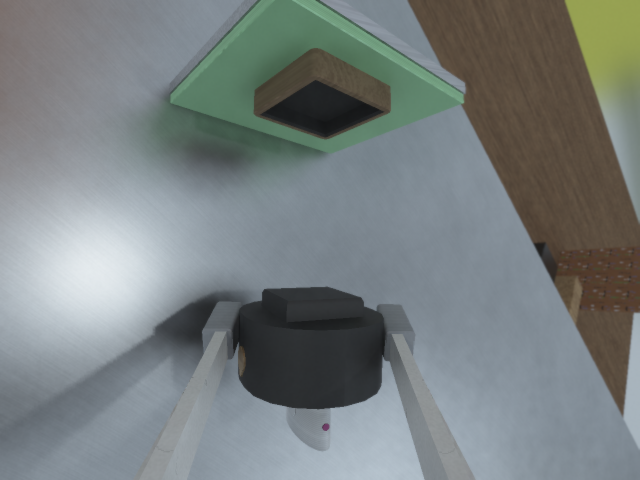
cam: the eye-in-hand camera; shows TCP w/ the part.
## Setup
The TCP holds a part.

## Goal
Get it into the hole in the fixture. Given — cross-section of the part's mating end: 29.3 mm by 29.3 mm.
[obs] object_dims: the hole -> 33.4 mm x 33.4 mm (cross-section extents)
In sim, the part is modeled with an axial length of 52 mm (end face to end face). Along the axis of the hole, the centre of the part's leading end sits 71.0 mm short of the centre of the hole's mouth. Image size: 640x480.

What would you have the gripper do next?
Tilt the part's rear end 8° toward the camera, pivoting on its tip. Turn it 16° clockwise, as seen from its rear end. Shift the part 3.1 mm right. Then slide it straight in.
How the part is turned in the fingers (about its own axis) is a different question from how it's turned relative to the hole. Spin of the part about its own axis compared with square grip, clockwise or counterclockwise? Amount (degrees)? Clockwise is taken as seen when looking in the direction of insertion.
Clockwise, 23°
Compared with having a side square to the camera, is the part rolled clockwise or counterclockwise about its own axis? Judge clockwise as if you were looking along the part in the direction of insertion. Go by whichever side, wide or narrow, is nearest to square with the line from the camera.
Clockwise
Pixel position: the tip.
(310, 292)
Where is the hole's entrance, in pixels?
(321, 113)
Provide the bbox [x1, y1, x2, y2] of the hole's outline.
[263, 81, 381, 136]
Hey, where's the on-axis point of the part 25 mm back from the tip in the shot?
(308, 358)
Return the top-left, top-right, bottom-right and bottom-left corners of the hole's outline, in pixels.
(263, 114), (315, 81), (381, 111), (325, 136)
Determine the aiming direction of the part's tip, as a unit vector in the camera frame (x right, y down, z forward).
[0.03, -1.00, -0.02]
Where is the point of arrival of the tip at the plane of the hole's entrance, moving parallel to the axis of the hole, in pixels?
(313, 114)
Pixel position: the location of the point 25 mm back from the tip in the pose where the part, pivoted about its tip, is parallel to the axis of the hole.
(309, 361)
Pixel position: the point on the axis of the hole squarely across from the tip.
(318, 293)
